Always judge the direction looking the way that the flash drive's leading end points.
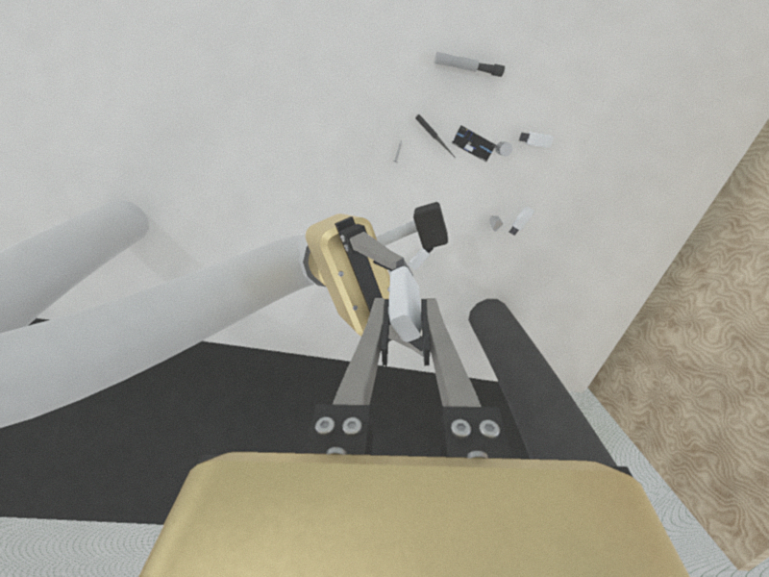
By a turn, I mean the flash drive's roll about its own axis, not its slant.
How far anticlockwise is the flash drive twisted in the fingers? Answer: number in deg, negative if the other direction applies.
27.0
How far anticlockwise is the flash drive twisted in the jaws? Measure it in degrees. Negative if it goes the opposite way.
27.0
